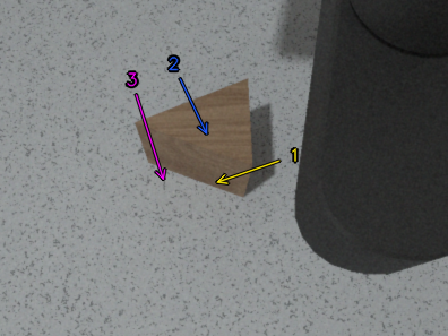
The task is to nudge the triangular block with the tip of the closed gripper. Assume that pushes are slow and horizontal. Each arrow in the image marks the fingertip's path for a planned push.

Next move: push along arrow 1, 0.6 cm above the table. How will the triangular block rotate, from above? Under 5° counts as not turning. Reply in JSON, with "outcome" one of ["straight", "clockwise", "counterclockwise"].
{"outcome": "clockwise"}
